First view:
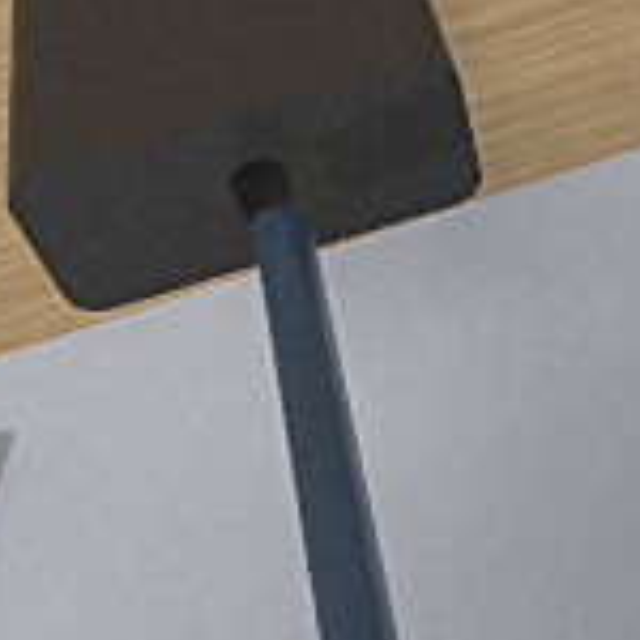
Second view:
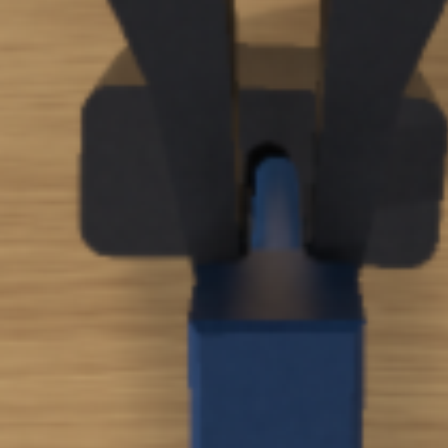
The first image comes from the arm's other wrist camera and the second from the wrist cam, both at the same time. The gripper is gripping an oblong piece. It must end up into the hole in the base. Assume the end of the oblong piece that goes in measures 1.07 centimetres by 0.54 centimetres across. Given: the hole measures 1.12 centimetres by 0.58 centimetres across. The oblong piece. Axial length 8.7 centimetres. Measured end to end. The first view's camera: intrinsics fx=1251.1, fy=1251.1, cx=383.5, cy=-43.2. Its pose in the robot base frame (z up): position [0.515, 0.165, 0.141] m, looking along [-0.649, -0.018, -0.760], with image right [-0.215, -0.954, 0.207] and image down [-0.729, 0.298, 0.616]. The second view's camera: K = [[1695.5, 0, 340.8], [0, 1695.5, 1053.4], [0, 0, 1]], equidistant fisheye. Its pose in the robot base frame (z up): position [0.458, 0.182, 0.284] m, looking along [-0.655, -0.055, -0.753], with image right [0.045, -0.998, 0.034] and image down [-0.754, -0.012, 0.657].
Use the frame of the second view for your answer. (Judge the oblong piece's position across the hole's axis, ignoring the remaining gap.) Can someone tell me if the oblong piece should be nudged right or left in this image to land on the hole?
It should be nudged left.

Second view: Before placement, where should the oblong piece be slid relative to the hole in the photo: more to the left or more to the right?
It should be slid more to the left.
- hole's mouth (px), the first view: (265, 195)
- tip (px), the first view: (285, 238)
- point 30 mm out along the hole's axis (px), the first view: (309, 445)
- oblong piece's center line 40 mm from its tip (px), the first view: (357, 623)
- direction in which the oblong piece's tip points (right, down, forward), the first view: [-0.21, -0.62, 0.76]
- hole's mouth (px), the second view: (267, 182)
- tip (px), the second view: (276, 195)
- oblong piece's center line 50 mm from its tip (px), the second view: (276, 291)
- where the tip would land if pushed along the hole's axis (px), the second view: (276, 186)
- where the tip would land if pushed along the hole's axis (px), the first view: (277, 194)
